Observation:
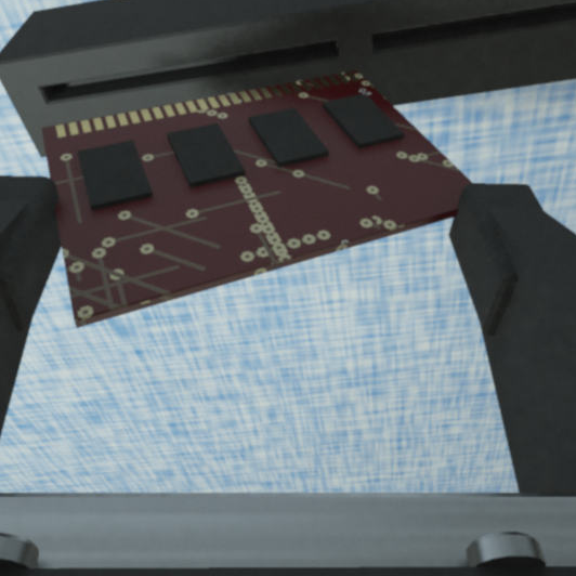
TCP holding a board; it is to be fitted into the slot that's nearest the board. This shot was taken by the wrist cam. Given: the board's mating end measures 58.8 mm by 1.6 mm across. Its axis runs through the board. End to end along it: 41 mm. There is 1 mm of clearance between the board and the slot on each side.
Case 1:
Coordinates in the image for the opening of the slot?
(187, 72)

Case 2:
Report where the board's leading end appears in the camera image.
(213, 99)

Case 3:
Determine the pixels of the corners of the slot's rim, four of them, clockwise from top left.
(40, 87), (337, 40), (339, 57), (48, 102)

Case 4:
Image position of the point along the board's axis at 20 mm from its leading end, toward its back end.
(251, 163)

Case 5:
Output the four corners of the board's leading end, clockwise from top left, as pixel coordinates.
(47, 126), (351, 70), (350, 77), (49, 134)

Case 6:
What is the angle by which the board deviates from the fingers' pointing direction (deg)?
22°

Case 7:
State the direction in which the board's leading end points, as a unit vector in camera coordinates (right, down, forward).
[-0.38, -0.60, 0.70]

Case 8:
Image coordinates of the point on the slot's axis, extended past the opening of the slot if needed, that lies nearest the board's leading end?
(180, 106)

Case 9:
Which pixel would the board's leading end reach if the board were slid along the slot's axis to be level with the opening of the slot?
(217, 66)

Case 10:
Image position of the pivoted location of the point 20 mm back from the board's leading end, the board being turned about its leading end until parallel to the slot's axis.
(203, 166)

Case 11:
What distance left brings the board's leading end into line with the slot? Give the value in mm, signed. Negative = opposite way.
+5.6

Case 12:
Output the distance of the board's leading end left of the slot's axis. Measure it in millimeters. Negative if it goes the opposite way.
-5.6

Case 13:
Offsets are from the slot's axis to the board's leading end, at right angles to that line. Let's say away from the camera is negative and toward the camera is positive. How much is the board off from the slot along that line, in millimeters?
+2.9 mm

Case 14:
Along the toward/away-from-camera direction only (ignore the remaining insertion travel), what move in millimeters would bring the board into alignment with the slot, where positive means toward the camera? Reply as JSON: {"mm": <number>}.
{"mm": -2.9}

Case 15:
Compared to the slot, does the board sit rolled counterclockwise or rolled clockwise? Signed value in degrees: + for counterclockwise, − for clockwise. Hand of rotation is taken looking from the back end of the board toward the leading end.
-11

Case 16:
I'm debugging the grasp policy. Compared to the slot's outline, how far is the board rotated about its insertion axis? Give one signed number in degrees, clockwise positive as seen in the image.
11°
